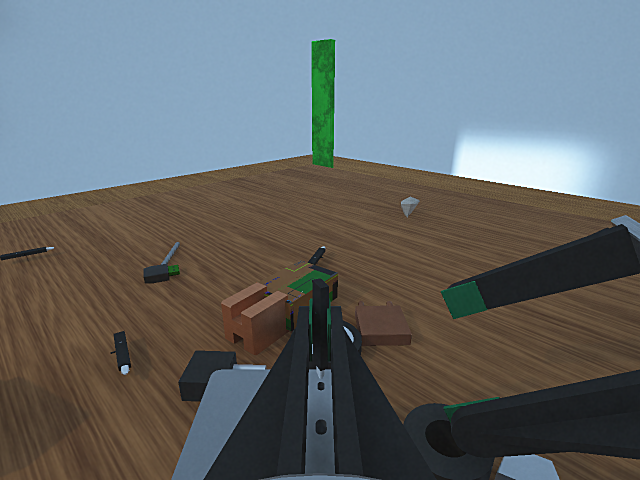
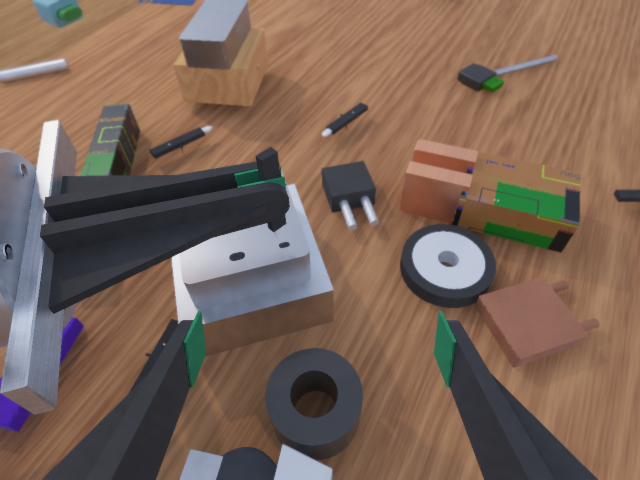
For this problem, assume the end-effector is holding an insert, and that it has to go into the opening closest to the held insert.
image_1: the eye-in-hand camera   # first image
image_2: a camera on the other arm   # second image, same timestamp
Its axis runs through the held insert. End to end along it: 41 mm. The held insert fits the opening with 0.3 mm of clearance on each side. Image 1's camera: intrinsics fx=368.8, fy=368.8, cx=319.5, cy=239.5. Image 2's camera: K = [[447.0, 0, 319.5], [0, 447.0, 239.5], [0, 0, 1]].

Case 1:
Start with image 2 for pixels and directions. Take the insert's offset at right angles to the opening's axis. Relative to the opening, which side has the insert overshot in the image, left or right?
Left

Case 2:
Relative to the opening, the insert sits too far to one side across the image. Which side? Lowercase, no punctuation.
left

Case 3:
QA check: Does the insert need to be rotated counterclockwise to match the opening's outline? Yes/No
No

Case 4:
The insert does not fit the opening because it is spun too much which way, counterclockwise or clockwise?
counterclockwise

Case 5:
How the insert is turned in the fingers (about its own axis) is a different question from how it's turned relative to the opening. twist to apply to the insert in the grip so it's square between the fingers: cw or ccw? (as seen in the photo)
cw

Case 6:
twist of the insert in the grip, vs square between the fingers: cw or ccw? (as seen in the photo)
ccw
